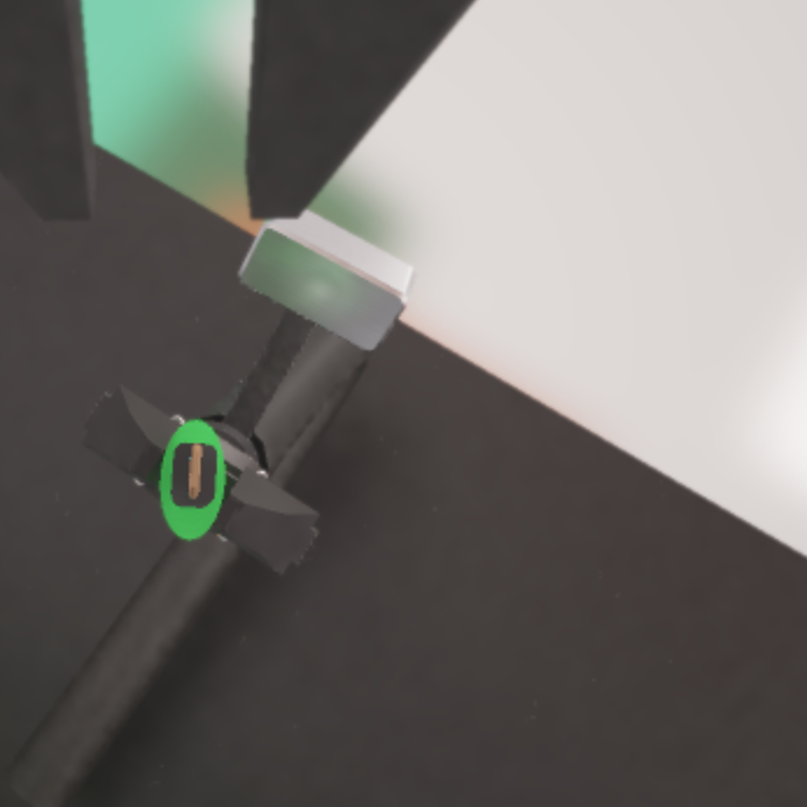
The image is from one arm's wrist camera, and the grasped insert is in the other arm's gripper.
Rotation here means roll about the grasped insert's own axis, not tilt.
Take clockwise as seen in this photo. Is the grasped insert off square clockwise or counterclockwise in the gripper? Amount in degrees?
29 degrees counterclockwise
